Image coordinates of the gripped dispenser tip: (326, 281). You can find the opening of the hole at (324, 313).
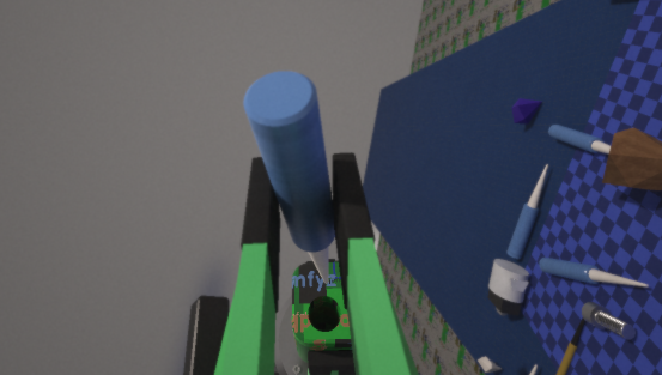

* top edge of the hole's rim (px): (323, 295)
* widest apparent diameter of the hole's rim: 36 px
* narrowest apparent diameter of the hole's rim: 33 px
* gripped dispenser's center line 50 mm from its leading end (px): (314, 234)
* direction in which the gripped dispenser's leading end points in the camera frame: [0.14, 0.66, 0.74]
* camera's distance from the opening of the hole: 21.5 cm

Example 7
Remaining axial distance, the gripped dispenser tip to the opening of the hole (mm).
Unclear when looking along the axis: roughly 15 to 37 mm. A side view would help.
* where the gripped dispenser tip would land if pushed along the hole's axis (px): (325, 299)

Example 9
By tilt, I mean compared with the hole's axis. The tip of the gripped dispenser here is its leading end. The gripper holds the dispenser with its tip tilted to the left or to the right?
The tip is tilted to the right.

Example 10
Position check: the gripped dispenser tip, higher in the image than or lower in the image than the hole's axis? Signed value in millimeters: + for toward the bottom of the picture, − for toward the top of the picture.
-6.3

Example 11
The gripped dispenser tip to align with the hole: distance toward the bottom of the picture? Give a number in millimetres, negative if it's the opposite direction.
6.3
